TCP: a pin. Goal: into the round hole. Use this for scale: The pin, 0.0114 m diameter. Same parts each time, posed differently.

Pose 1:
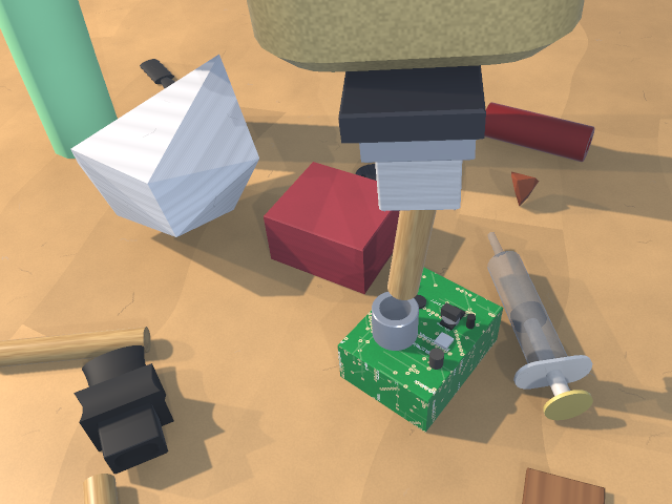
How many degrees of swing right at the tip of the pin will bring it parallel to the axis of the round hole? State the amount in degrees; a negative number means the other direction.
6

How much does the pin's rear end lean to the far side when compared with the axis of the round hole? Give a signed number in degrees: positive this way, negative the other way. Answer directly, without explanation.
-3

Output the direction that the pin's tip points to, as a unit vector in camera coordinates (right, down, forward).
[-0.04, 0.65, 0.76]

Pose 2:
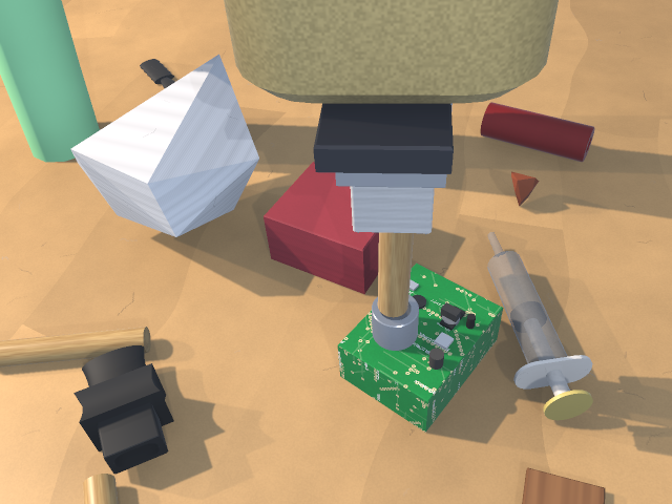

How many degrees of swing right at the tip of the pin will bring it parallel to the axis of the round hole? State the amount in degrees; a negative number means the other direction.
1

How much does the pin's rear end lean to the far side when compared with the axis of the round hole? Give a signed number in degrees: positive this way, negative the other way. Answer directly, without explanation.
-3

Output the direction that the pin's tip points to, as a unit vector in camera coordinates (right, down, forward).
[0.04, 0.66, 0.75]

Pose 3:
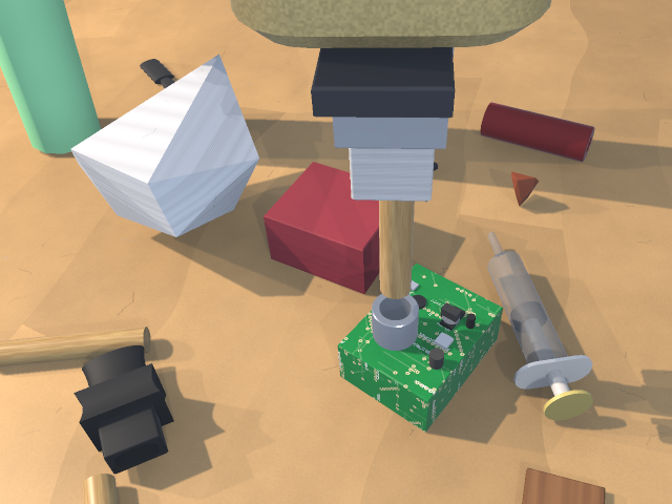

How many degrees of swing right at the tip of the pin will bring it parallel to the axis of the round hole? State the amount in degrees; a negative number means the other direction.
0

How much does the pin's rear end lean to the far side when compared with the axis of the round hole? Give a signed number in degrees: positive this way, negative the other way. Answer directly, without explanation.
0

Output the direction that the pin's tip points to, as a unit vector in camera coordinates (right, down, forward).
[0.06, 0.70, 0.71]

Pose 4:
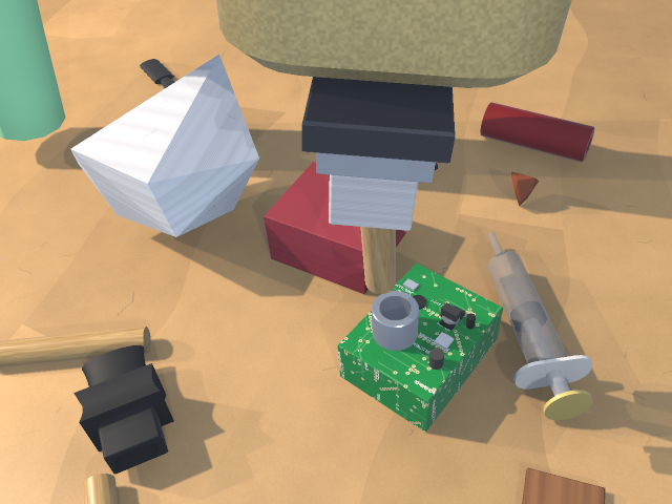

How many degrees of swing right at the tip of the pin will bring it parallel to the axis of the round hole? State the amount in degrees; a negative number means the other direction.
-1

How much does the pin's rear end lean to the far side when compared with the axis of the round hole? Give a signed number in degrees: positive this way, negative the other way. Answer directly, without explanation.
-12

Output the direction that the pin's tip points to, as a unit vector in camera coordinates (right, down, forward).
[0.08, 0.53, 0.84]

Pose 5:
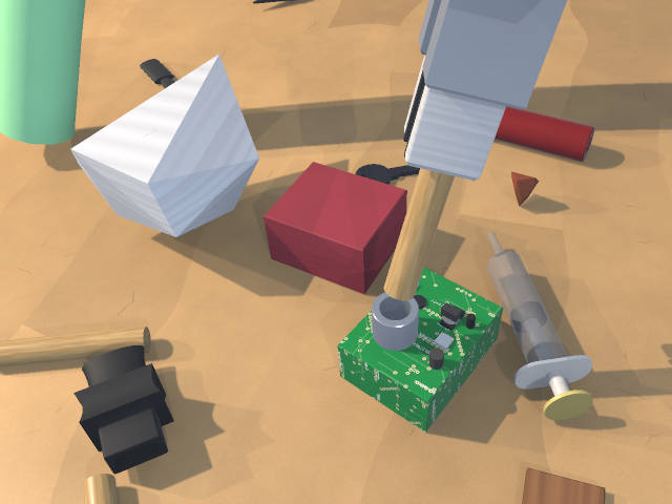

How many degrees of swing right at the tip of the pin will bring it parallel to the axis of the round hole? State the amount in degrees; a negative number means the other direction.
14

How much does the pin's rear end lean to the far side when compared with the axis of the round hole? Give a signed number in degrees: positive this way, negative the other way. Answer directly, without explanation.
15

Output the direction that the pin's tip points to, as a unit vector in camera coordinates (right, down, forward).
[-0.21, 0.83, 0.51]

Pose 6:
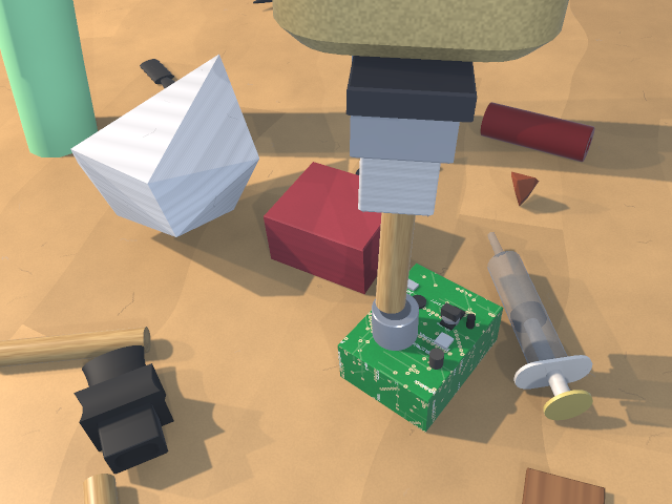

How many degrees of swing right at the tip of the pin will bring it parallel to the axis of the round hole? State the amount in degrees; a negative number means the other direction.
3

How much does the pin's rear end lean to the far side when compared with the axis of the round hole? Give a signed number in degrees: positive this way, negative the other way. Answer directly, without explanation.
4

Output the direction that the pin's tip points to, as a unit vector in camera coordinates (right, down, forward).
[-0.01, 0.74, 0.67]

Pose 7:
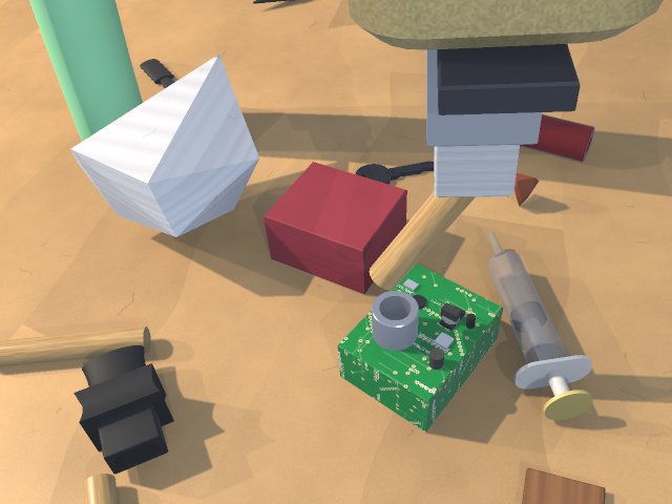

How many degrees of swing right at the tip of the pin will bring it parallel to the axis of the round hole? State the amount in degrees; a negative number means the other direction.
33

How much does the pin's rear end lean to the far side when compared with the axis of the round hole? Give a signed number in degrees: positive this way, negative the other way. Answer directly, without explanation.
6

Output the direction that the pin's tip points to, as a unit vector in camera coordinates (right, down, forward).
[-0.49, 0.65, 0.58]

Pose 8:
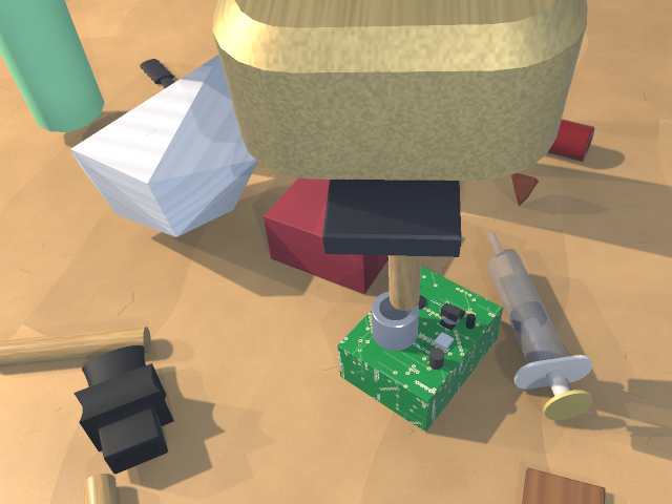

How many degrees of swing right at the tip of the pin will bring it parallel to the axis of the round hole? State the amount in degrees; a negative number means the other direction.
-1

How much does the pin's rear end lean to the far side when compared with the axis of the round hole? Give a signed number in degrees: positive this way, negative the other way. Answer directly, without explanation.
-9

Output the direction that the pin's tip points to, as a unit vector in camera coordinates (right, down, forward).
[0.08, 0.59, 0.81]
